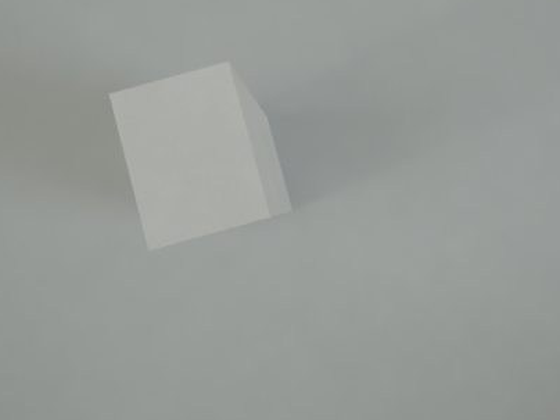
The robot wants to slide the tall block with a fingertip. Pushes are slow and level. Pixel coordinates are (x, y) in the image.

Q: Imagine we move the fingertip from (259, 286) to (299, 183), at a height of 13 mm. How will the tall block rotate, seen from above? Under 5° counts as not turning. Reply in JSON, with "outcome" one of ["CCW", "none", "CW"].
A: {"outcome": "CCW"}
